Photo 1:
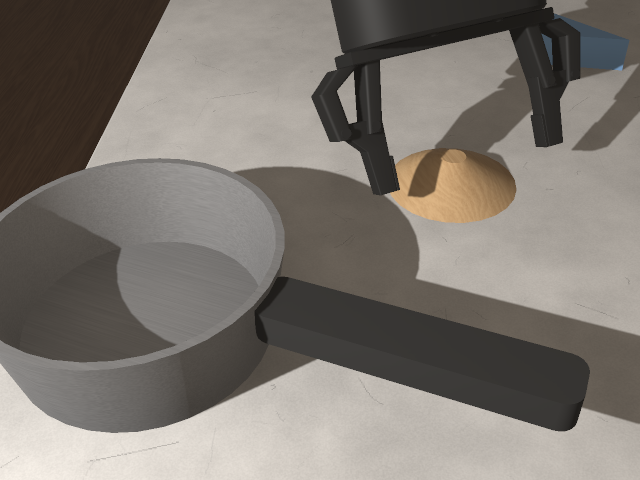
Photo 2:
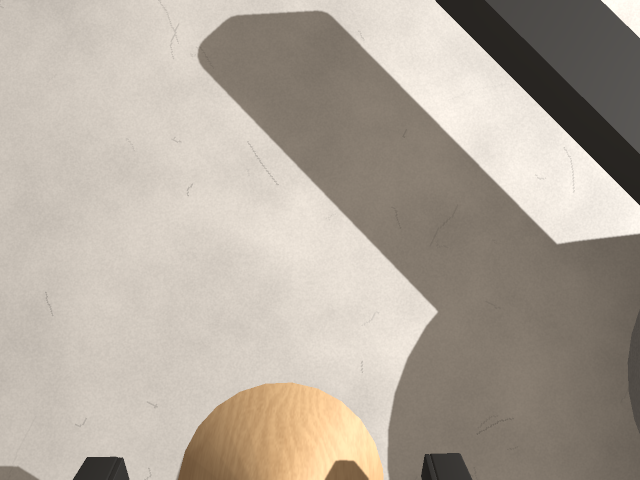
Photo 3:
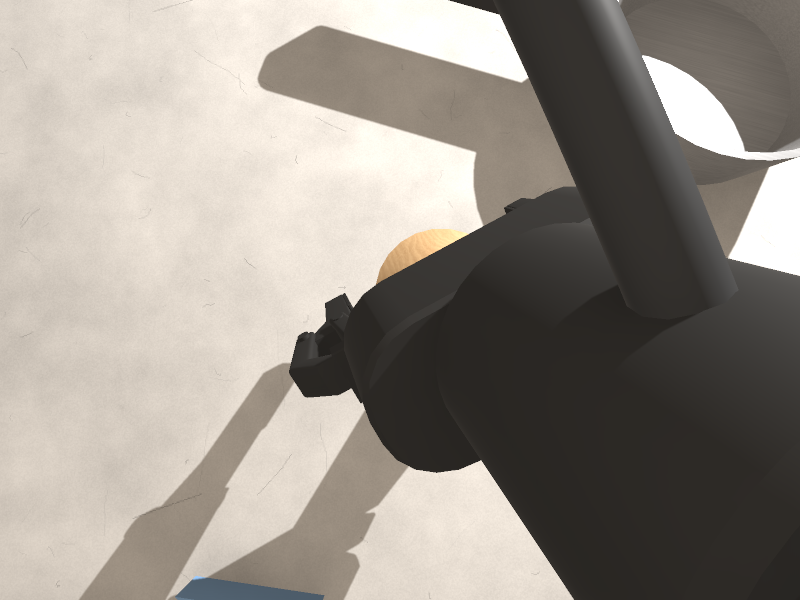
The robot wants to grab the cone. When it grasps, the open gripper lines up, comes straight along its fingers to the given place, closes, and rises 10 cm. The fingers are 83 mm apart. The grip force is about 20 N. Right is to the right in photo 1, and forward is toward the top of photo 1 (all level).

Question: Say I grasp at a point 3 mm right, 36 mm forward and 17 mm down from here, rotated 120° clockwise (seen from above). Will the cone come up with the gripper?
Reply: No.
